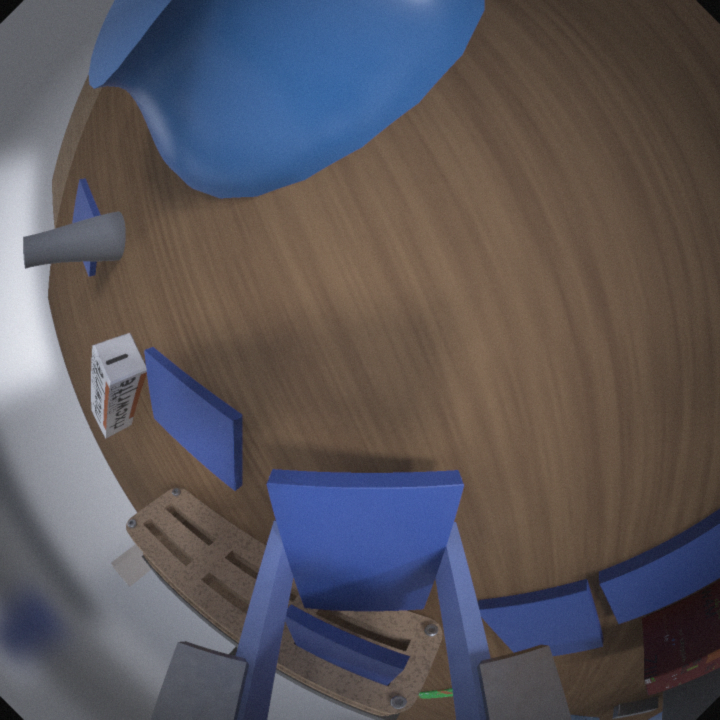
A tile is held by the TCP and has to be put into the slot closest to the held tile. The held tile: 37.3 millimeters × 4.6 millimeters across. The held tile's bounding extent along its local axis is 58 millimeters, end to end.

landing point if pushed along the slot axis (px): [359, 629]
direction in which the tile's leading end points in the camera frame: [0.00, 0.94, 0.35]
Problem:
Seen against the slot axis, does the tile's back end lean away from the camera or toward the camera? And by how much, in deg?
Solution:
away, 1 degree
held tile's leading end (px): [364, 605]
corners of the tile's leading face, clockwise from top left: [306, 596], [421, 597], [423, 609], [304, 608]
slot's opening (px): [362, 628]
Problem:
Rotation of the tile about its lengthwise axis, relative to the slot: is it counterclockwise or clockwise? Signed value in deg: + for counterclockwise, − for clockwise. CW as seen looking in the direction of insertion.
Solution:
+25
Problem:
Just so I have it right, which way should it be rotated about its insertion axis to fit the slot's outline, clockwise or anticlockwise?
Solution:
Clockwise
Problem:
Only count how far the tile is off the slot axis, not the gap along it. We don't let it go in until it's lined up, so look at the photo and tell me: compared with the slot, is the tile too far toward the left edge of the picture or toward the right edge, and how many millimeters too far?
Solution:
Toward the left edge, 1.0 mm
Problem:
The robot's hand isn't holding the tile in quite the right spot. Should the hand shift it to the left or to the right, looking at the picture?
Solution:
It should shift it to the right.
